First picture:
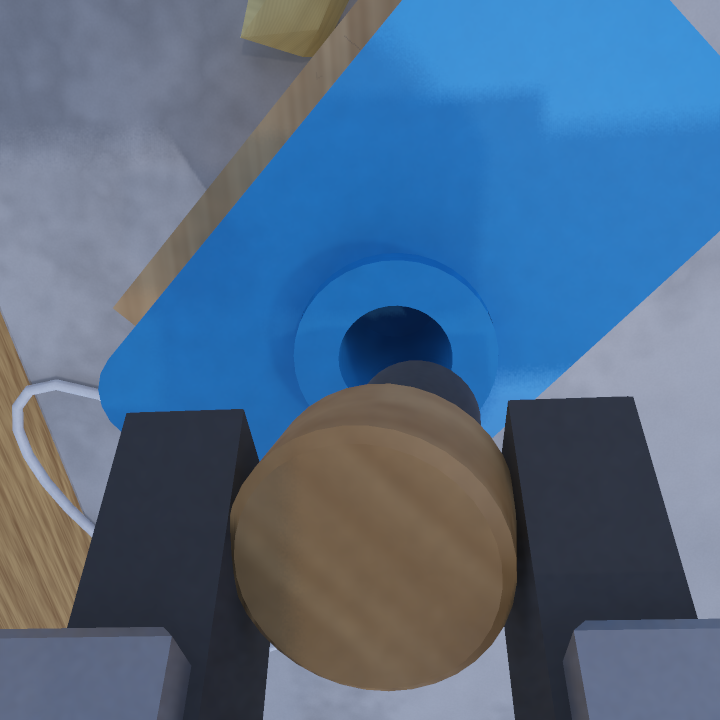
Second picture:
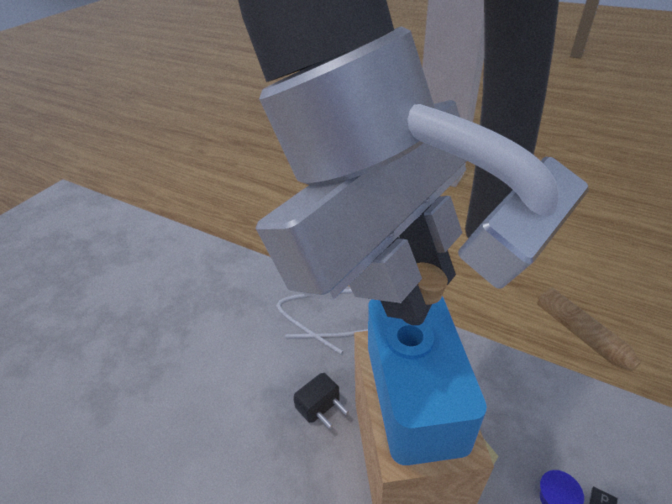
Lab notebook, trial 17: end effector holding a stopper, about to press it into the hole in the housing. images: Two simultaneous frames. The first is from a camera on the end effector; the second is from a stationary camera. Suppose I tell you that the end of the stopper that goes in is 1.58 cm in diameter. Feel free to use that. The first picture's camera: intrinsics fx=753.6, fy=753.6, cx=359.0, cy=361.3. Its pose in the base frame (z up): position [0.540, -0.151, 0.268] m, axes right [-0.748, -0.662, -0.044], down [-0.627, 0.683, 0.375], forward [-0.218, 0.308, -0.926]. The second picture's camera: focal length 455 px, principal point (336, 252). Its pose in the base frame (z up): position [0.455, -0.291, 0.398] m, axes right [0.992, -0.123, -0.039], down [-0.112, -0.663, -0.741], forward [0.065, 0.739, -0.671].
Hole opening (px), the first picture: (395, 360)
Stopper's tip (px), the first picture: (418, 420)
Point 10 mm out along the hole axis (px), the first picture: (395, 388)
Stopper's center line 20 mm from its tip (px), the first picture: (391, 494)
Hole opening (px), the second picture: (410, 335)
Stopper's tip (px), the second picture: (412, 316)
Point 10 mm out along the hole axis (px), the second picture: (411, 325)
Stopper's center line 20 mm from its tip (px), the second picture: (421, 292)
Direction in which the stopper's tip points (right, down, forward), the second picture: [-0.14, 0.76, 0.63]
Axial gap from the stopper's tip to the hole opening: 22.2 mm
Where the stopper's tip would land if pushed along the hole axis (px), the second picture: (409, 339)
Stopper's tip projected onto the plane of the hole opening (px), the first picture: (413, 350)

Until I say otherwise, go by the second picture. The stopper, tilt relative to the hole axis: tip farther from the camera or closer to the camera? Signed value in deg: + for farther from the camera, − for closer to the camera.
-4

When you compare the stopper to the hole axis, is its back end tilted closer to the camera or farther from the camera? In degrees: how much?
4 degrees farther

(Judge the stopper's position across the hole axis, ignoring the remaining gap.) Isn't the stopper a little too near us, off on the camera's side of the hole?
Yes

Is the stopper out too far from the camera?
No

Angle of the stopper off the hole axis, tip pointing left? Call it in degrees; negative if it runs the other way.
10

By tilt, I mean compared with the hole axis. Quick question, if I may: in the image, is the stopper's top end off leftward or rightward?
It is off 10° rightward.

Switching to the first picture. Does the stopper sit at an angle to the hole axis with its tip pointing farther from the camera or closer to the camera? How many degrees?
7 degrees farther

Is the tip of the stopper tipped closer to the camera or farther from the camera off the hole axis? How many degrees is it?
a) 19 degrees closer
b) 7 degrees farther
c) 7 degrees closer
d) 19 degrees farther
b
